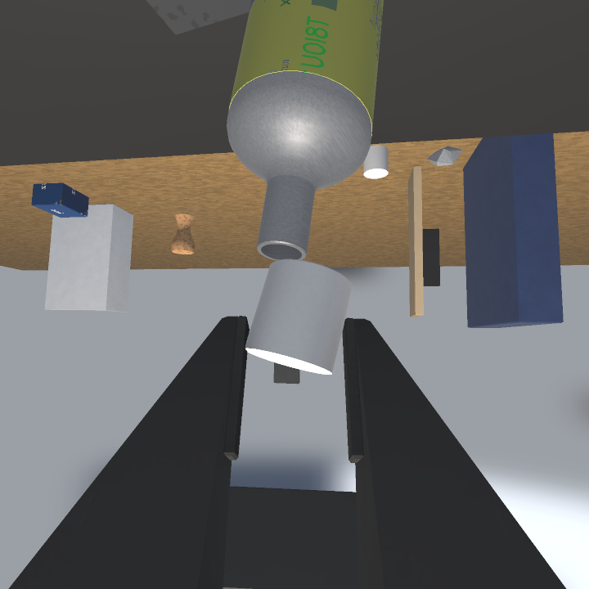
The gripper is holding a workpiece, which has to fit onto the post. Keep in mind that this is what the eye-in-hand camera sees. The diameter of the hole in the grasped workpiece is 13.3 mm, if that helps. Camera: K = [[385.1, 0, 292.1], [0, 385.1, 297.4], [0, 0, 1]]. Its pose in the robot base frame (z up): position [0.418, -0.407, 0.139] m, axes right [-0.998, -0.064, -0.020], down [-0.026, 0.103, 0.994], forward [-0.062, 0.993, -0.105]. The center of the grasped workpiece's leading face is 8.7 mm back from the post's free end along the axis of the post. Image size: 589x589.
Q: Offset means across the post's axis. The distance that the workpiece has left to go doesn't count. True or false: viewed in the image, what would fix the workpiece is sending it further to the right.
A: False
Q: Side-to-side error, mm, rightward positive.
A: 7.2 mm
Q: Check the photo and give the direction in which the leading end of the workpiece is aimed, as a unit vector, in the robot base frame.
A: [-0.26, 0.15, -0.96]
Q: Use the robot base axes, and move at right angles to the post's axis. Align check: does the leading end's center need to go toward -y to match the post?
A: No
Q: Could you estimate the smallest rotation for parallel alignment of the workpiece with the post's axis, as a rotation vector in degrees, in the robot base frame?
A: [1, -8, -1]
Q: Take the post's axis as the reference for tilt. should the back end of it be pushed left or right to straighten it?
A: right
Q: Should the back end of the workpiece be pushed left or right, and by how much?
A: Right, 8°
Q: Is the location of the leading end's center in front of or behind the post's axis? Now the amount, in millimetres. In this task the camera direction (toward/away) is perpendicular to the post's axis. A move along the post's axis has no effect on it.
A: In front, 10.3 mm
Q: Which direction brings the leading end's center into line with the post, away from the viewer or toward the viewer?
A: Away
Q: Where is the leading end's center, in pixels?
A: (311, 277)
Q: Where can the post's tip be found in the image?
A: (281, 252)
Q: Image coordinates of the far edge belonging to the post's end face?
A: (281, 261)
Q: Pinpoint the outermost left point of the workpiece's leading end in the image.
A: (270, 266)
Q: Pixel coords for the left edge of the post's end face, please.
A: (256, 249)
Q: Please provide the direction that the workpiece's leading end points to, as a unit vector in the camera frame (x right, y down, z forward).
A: [0.27, -0.93, 0.26]
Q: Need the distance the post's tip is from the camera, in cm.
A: 9.2 cm
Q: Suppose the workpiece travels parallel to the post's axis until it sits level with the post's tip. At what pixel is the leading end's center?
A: (315, 238)
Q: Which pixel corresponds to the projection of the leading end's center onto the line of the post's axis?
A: (276, 287)
